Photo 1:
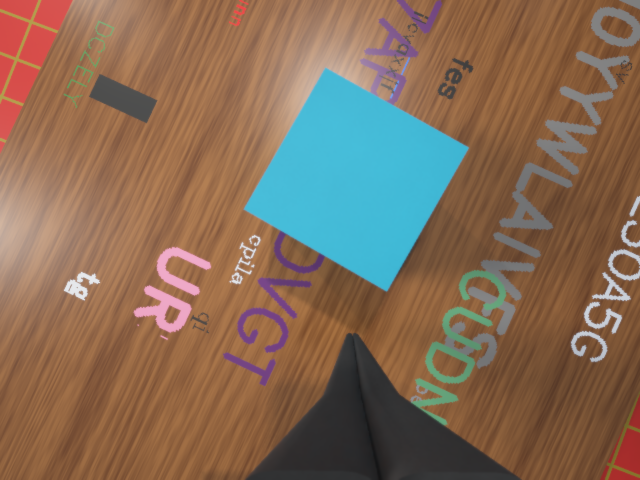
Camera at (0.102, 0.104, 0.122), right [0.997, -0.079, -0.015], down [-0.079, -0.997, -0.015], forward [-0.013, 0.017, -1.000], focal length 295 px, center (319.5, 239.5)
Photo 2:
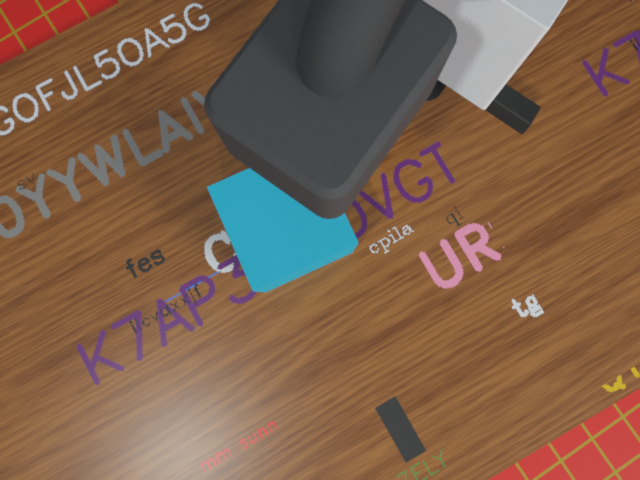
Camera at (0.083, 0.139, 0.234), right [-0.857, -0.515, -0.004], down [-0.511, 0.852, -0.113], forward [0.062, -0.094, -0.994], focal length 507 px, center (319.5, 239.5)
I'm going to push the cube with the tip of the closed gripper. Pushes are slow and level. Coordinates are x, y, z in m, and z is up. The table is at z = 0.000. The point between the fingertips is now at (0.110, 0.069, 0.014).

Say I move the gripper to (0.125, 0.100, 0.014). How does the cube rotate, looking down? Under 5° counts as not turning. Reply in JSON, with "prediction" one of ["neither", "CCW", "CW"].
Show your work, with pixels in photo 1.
The push goes from (352, 336) to (386, 248).
In photo 1, it goes mostly up.
The center of mass is at (349, 192). Projected to the push's height, it's at (347, 196).
The push's line passes right of the center of mass.
Pushing up, right of the center of mass, turns it counterclockwise.
Answer: {"prediction": "CCW"}

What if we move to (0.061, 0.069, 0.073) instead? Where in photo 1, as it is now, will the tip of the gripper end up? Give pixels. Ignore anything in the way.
(92, 469)
